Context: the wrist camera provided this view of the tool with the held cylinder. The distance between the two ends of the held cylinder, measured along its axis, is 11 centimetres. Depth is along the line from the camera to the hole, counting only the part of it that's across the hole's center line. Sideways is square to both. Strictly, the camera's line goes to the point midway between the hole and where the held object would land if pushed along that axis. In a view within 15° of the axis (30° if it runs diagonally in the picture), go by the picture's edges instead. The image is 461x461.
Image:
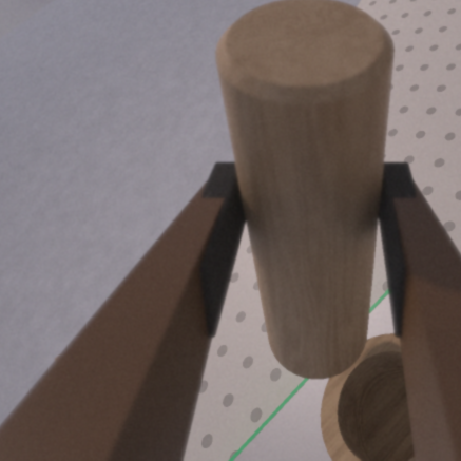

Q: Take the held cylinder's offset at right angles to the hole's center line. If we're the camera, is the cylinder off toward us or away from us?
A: away from us
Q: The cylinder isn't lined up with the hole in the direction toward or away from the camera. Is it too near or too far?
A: Too far
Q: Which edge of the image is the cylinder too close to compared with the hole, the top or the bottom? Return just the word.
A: top
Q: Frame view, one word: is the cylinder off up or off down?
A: up
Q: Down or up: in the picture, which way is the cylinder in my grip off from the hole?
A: up
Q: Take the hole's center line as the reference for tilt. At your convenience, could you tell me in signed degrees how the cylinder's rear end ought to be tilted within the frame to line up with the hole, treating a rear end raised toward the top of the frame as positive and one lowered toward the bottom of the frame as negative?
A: -18.4°
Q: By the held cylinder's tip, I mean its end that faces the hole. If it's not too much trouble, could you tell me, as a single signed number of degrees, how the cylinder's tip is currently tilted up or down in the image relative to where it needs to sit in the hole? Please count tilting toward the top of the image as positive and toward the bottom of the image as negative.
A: -18.4°
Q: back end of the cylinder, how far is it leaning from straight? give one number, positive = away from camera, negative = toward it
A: -17.9°
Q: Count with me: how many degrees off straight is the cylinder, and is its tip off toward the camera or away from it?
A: 17.9 degrees, away from the camera.
